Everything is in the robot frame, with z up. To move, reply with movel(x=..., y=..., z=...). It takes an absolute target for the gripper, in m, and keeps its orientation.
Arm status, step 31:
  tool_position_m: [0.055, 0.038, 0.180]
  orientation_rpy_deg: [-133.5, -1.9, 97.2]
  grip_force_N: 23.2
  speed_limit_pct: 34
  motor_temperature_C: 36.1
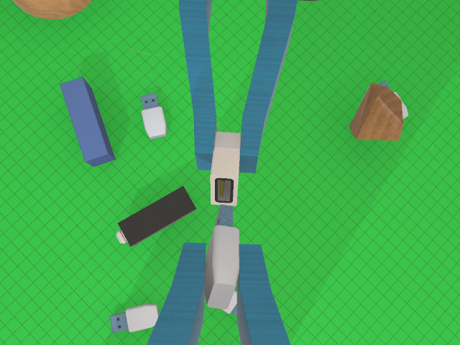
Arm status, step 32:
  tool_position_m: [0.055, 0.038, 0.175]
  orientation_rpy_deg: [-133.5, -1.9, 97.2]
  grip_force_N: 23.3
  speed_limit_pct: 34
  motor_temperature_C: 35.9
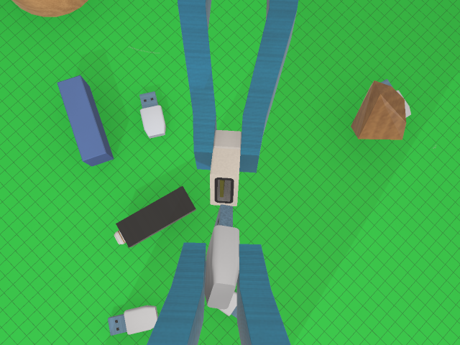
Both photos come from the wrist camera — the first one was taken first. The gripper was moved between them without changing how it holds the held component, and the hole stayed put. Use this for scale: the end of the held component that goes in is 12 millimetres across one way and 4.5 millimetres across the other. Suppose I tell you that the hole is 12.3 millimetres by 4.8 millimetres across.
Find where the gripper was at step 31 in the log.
[0.055, 0.038, 0.180]
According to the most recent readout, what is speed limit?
34%
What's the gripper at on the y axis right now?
0.038 m
